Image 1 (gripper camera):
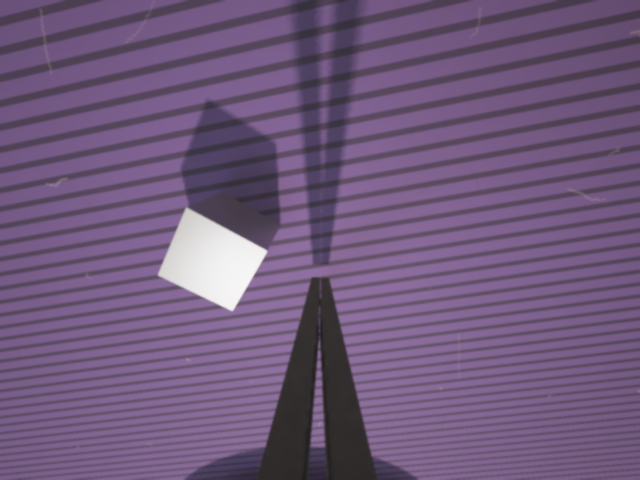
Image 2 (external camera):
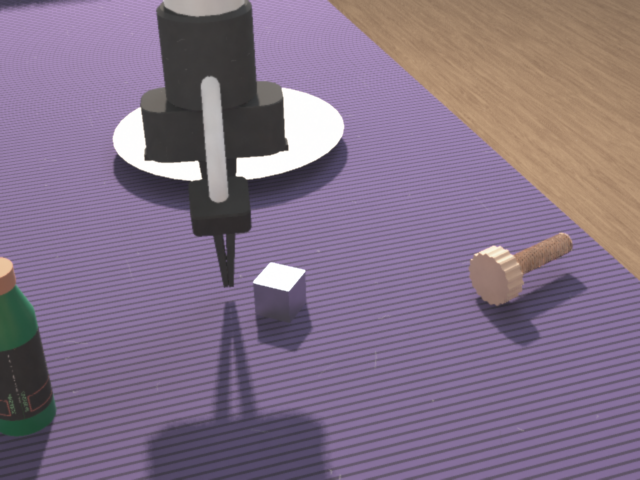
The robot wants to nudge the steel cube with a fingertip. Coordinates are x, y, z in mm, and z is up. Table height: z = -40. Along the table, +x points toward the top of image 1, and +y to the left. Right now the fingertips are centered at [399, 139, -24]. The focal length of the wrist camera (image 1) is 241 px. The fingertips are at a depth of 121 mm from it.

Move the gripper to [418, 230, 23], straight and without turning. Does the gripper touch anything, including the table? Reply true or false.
true
